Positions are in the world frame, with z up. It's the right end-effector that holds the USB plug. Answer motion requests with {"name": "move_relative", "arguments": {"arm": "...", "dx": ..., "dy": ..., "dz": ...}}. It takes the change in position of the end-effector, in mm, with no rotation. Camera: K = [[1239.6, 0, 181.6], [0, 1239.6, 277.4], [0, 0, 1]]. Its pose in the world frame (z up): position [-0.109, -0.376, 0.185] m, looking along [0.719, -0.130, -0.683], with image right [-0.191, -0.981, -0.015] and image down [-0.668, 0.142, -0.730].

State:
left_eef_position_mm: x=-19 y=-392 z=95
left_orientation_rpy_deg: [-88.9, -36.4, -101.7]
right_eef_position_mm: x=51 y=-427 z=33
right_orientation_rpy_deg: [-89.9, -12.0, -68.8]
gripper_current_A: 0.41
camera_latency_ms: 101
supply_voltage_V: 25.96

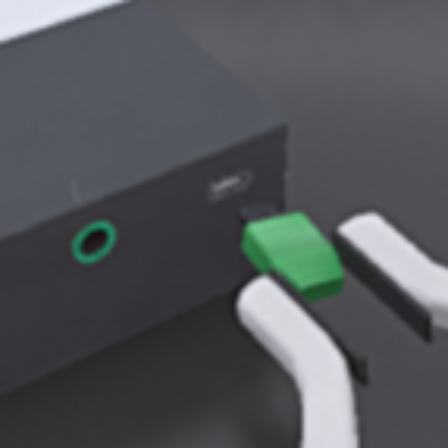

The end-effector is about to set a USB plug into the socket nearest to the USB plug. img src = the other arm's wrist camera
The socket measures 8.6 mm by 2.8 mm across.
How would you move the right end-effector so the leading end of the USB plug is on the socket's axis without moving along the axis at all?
{"name": "move_relative", "arguments": {"arm": "right", "dx": 0, "dy": 0, "dz": 0}}
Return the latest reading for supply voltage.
25.96 V
